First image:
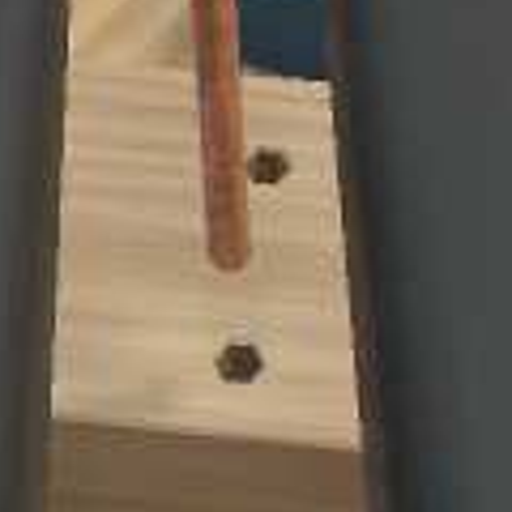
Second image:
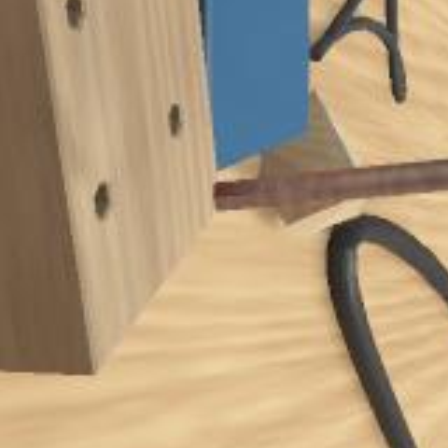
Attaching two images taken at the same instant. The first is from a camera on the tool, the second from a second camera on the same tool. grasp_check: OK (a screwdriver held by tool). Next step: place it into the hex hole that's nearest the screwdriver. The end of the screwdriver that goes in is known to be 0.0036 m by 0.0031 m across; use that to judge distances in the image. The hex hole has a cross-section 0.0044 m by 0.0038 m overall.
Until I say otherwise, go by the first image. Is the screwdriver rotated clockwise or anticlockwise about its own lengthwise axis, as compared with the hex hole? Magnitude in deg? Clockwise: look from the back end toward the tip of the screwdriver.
Hard to tell from this view: somewhere between 11° clockwise and 18° anticlockwise. I'd look again from closer, or from another side.
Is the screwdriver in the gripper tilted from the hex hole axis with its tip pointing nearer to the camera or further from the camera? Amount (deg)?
nearer, 11°
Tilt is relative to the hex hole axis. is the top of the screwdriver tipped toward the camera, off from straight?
no
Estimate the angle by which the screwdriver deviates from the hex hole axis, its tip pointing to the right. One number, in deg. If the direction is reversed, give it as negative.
2
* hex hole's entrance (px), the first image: [238, 360]
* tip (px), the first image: [230, 259]
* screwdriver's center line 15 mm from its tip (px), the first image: [220, 113]
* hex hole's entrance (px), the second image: [104, 200]
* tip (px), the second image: [216, 196]
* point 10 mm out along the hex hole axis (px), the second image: [193, 204]
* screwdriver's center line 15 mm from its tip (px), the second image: [354, 183]
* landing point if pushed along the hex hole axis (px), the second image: [106, 191]
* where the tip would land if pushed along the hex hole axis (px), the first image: [232, 352]
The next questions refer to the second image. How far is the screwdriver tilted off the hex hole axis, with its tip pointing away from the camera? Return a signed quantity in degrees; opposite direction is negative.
-8
